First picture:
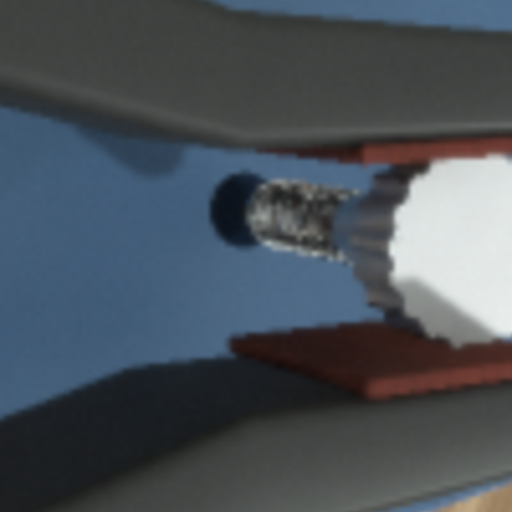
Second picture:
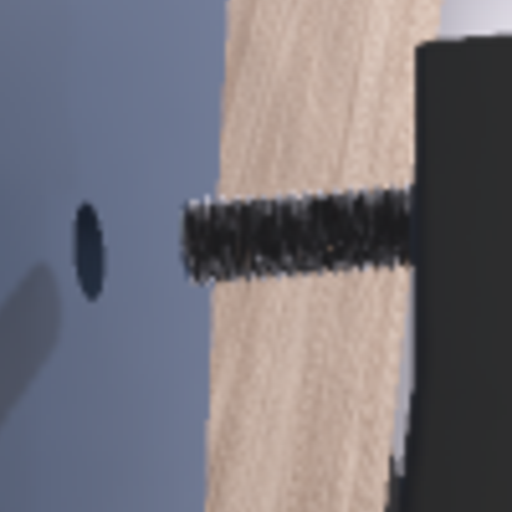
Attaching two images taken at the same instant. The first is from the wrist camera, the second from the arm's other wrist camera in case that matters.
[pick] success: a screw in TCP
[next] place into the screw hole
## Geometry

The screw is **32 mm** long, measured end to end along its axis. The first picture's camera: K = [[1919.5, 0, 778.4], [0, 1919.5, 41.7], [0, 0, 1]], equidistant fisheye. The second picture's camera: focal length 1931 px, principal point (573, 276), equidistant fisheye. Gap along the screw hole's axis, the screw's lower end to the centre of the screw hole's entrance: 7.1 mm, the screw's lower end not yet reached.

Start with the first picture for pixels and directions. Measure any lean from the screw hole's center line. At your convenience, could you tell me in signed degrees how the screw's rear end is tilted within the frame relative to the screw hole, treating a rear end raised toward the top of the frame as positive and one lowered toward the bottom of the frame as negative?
-2°
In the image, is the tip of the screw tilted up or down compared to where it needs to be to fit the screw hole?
up
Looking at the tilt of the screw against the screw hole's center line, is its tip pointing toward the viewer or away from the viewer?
Toward
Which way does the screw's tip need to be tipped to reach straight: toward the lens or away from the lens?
Away from the lens, by 2°.
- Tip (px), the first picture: (277, 213)
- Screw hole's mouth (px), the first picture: (244, 210)
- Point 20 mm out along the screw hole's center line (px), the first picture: (344, 222)
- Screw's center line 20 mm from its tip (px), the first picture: (393, 233)
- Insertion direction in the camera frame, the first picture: [-0.64, 0.03, 0.77]
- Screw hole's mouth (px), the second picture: (89, 251)
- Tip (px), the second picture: (189, 243)
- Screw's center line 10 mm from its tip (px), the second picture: (336, 231)
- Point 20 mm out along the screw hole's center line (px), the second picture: (379, 230)
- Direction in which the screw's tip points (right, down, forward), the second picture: [-1.00, 0.08, 0.02]
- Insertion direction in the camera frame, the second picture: [-1.00, 0.07, 0.06]
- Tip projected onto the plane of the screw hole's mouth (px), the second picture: (89, 251)
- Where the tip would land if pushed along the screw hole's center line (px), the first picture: (244, 209)
